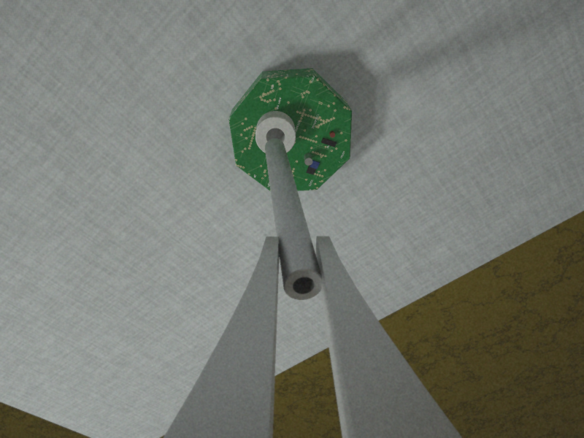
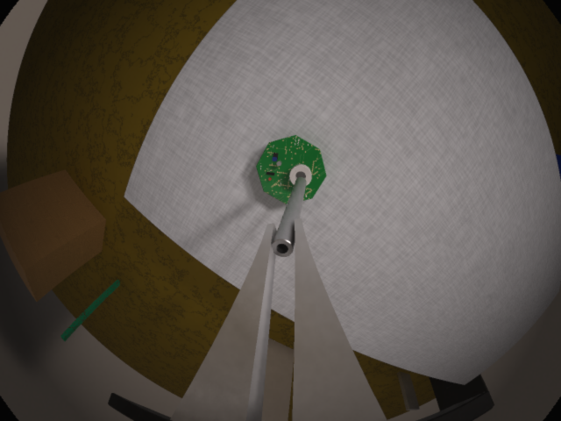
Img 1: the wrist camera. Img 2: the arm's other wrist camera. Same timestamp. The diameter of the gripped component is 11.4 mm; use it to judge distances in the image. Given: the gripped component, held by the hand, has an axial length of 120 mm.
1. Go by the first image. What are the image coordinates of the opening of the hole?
[275, 137]

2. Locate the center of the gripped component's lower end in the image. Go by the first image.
[274, 147]

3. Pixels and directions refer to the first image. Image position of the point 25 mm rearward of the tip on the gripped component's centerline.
[278, 163]

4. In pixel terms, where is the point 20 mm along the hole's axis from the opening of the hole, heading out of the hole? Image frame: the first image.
[275, 149]

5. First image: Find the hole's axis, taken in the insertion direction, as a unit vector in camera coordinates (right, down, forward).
[-0.03, -0.56, 0.83]

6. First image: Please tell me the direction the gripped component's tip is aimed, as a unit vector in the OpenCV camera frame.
[-0.11, -0.50, 0.86]

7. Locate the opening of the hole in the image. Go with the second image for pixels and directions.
[300, 176]

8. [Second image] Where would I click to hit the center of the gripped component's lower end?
[300, 182]

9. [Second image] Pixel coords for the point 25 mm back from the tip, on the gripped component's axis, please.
[298, 189]

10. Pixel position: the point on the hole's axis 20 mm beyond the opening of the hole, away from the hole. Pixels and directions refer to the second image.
[300, 179]

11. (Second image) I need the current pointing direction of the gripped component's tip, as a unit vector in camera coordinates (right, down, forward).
[0.17, -0.41, 0.90]

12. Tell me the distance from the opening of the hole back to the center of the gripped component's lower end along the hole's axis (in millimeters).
22.5

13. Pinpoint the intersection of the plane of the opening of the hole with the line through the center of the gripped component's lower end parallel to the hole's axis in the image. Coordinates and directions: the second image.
[301, 178]

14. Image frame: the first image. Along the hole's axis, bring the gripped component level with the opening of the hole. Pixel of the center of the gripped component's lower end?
[275, 133]

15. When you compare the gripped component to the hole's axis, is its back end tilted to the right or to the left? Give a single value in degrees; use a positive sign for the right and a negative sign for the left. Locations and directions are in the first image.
4

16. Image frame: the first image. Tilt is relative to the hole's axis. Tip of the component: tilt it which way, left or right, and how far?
4° to the right

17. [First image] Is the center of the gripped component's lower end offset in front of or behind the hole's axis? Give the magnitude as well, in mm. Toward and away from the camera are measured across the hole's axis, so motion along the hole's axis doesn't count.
2.2 mm in front

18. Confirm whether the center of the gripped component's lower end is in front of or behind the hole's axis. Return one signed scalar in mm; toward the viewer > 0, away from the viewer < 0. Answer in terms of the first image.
2.2

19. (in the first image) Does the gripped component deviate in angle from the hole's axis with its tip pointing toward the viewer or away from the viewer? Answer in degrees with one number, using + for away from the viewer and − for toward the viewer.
4

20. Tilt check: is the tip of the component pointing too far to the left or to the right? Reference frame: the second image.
right

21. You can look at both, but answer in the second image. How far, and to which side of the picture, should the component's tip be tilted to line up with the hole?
4° to the left
